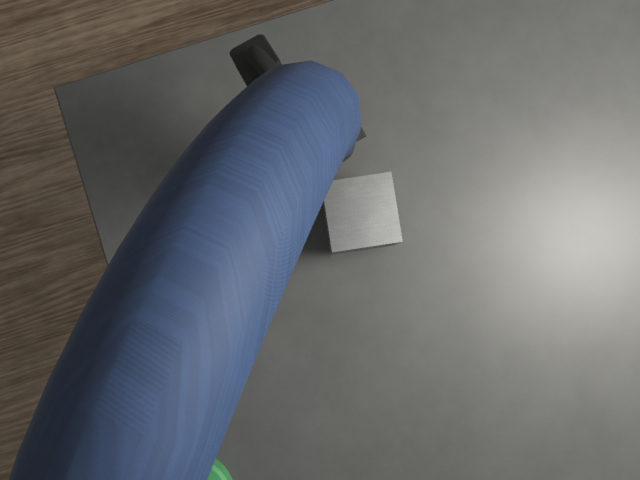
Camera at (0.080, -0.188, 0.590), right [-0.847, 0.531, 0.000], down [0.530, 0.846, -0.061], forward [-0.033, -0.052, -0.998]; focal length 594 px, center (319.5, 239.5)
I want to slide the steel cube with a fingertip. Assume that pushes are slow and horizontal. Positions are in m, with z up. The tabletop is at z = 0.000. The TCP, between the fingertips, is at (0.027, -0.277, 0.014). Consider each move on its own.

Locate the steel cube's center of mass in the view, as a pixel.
(359, 215)

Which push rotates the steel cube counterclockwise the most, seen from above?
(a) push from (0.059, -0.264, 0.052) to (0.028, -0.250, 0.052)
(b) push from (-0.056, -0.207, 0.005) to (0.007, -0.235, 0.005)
(b)

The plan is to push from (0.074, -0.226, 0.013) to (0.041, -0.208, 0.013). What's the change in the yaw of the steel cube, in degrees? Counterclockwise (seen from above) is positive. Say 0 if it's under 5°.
24

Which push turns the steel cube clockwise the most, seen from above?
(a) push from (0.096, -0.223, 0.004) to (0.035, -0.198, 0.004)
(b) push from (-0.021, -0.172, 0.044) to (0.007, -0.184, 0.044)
(b)

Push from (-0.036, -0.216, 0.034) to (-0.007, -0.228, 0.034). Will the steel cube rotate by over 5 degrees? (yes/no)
yes

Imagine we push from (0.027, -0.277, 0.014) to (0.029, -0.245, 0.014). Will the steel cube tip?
No.

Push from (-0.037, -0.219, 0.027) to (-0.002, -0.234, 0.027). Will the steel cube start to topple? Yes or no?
No
